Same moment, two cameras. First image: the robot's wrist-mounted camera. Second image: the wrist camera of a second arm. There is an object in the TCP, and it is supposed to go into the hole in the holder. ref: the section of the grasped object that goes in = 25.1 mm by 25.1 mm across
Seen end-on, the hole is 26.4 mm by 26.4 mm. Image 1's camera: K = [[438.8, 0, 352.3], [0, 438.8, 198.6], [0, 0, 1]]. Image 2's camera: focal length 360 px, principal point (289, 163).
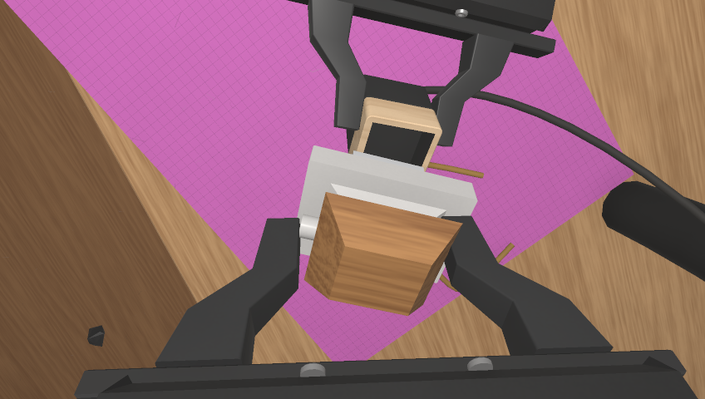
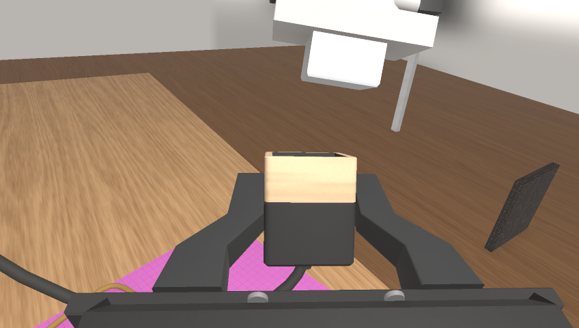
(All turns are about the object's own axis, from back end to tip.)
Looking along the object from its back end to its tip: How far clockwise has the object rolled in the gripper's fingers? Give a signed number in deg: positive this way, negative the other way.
12
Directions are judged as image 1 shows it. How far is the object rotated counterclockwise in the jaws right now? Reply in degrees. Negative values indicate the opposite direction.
-12
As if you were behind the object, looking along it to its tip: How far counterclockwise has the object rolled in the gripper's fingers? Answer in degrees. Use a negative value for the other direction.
-12
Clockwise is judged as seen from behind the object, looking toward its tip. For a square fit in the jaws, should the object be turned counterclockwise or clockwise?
counterclockwise
